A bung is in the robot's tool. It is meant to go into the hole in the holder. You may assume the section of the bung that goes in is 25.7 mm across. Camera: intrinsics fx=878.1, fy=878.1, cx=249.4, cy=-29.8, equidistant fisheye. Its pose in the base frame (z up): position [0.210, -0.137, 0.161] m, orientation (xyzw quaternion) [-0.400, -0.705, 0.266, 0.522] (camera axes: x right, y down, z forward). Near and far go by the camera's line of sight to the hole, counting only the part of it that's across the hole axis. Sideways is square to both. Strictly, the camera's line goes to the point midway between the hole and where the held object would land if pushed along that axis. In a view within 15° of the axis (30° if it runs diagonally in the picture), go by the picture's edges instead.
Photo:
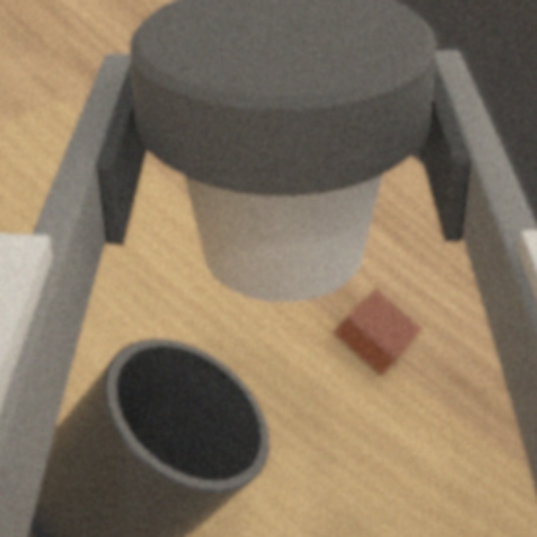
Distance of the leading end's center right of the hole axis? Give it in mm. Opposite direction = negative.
-5.4
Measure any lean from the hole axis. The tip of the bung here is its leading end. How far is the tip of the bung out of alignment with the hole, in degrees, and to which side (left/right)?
30.0 degrees, right
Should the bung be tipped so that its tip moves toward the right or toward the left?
Its tip should move toward the left.
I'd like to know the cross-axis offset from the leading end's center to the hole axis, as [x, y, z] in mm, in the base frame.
[-1.2, 6.0, 0.0]
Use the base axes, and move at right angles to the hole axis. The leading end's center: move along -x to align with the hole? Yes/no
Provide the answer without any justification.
yes
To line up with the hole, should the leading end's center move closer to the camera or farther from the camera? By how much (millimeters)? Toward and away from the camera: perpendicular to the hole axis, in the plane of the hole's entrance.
3.0 mm farther
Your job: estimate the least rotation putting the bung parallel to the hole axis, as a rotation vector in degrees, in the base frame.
[-33, -3, 0]
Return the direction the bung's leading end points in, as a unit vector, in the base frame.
[-0.04, 0.54, -0.84]
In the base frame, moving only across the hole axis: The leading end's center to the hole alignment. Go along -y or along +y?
+y
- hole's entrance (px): (190, 410)
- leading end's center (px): (283, 251)
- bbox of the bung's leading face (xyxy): [204, 207, 362, 302]
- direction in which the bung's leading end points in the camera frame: [0.02, 0.94, 0.33]
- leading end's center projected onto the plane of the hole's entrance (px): (156, 398)
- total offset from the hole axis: 6.1 mm
